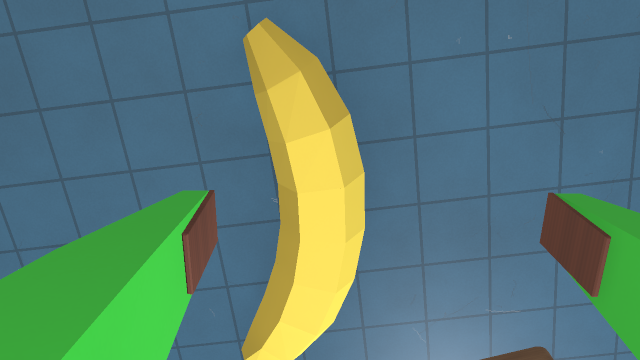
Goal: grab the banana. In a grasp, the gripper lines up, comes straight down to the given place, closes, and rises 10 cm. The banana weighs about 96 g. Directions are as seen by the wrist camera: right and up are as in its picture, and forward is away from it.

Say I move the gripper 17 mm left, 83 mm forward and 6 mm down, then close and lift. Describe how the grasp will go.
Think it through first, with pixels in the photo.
Open fingertips: [219, 214] and [416, 216]
Their height above the table: 6 mm
Way in: clear.
The fingers overlap it by 25 mm from their tips.
Width at the pads: 36 mm
Once gripped, the pads press on it about 5° from head-on.
Weight: about 96 g
Center of mass: [305, 223], 7 mm horizontally from the middle of where it's gripped
The pads can hold that.
Answer: It's held firmly, and lifts cleanly.

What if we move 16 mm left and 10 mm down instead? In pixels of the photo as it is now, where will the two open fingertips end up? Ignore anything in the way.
[156, 254] and [483, 256]

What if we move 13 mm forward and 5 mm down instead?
[226, 229] and [522, 231]
